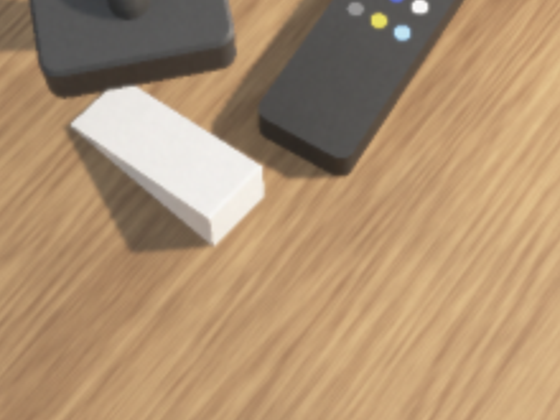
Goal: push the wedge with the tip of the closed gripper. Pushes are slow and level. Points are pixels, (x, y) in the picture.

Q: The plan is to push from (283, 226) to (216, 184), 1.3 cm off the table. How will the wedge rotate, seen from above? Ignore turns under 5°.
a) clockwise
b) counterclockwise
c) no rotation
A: c

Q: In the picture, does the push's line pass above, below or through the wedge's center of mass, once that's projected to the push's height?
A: Through it

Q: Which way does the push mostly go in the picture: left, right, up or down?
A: left
